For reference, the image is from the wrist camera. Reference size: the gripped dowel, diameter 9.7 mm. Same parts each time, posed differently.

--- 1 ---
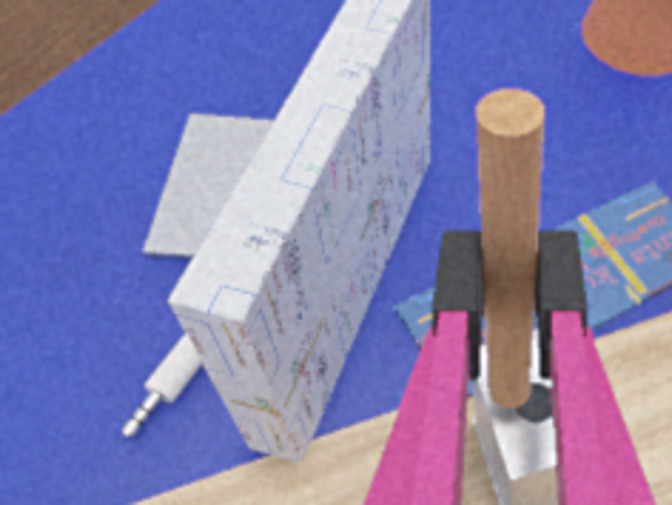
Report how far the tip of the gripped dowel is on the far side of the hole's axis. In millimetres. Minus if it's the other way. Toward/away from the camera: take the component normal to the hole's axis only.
-1
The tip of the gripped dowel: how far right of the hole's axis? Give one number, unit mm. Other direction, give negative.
-6
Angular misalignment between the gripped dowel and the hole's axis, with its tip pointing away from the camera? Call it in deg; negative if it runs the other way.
-6
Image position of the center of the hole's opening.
(536, 402)

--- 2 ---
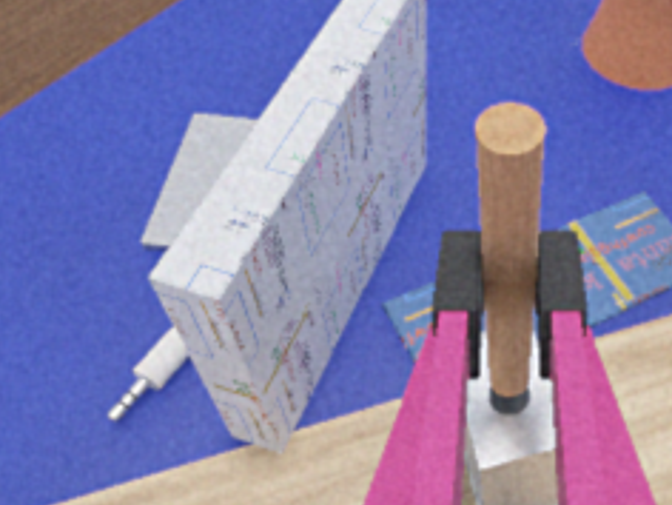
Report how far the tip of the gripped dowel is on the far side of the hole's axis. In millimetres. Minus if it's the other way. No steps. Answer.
0
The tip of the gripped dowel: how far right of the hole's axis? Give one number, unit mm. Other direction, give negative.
0
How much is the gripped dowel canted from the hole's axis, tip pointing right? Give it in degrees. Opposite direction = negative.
0
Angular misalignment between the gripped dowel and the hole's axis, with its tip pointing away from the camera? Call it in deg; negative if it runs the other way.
0
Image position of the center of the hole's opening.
(509, 395)

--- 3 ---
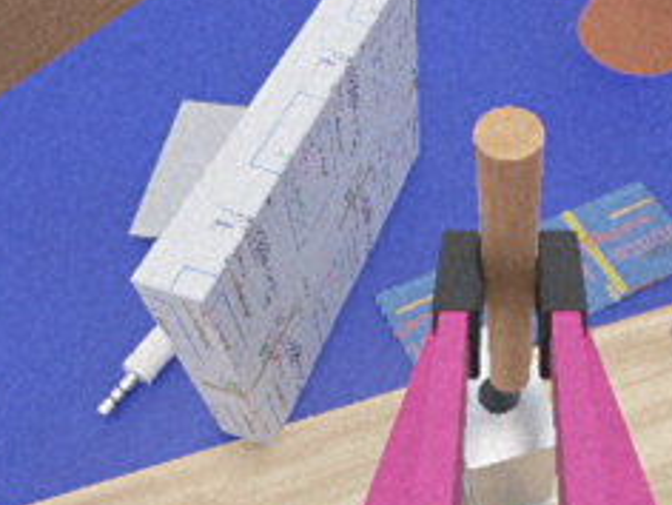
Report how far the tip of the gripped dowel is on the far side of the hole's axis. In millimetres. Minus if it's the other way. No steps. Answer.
+2
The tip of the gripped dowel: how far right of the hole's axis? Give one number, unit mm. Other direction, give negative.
+3
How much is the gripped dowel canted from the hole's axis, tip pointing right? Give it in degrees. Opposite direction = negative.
0
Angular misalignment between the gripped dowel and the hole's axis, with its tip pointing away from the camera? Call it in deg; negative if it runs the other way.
0
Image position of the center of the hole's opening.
(498, 393)

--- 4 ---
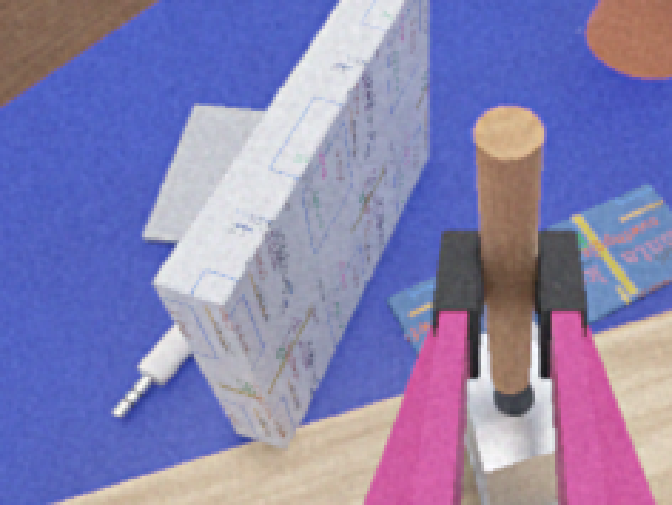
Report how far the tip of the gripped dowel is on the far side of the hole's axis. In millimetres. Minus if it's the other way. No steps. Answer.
+1
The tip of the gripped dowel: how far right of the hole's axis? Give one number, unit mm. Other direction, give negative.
-1
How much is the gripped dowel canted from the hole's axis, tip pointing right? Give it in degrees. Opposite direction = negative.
0
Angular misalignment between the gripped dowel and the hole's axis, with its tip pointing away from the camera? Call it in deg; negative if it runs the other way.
0
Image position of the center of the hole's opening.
(514, 396)

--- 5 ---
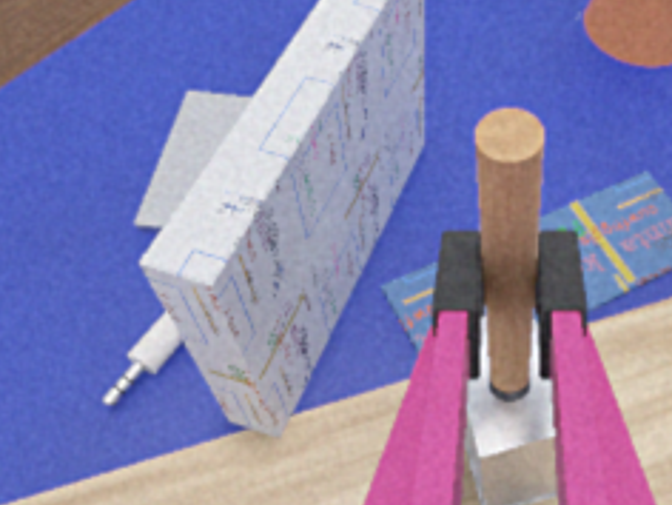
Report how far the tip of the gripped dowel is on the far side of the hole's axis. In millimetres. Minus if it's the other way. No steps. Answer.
0
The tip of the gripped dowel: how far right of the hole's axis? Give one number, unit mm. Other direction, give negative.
0
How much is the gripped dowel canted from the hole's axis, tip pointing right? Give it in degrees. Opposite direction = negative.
0
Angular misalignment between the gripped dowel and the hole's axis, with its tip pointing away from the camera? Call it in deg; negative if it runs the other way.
0
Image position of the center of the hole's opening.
(509, 381)

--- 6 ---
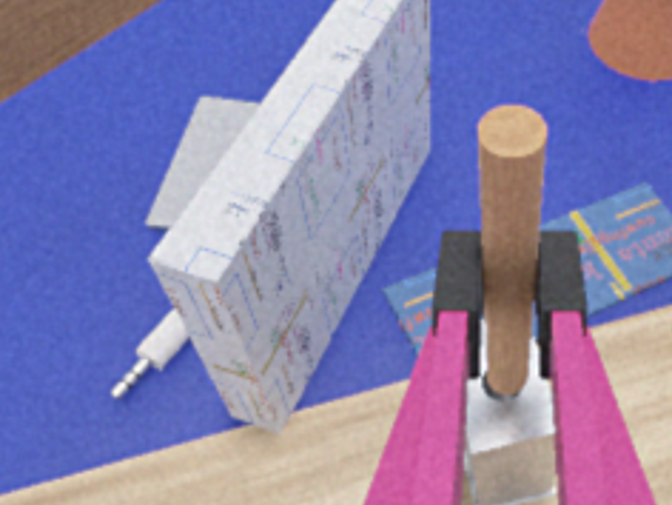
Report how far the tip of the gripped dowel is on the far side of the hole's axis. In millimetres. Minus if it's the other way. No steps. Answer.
-3
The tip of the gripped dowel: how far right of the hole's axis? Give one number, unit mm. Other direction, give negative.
+1
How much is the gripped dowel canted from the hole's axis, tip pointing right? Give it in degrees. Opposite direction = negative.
-1
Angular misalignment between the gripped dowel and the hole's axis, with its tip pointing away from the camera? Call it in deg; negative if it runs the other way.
0
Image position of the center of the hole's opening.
(502, 381)

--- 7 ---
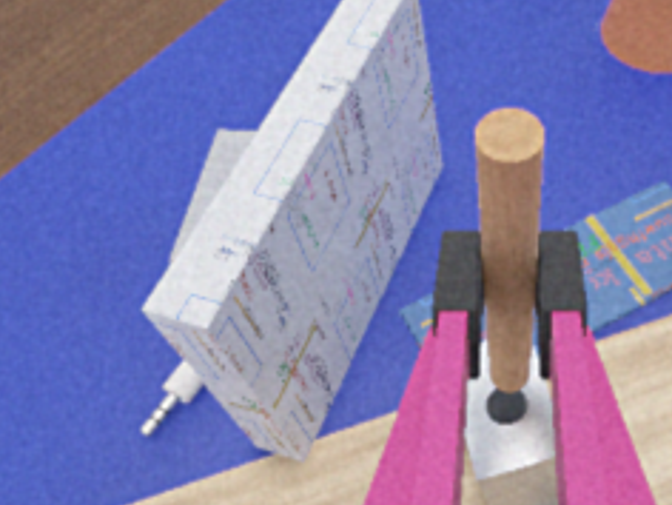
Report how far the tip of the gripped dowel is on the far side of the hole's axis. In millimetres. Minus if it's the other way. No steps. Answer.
+3
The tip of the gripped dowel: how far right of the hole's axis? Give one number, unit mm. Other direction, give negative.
+3
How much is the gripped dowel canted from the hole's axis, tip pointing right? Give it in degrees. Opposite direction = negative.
-6
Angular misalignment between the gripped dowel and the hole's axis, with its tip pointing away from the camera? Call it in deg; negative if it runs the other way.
+2
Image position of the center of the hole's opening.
(506, 404)

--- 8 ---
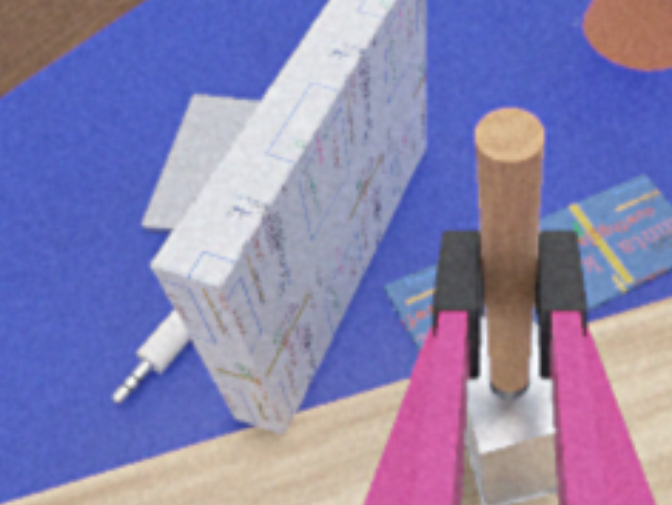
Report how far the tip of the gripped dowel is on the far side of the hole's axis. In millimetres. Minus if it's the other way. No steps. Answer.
-2
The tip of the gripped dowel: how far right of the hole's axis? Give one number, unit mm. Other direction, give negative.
0
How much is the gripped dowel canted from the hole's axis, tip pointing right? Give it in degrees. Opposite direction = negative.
0
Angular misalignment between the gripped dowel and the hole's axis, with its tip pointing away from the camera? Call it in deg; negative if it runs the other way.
0
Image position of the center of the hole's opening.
(509, 379)
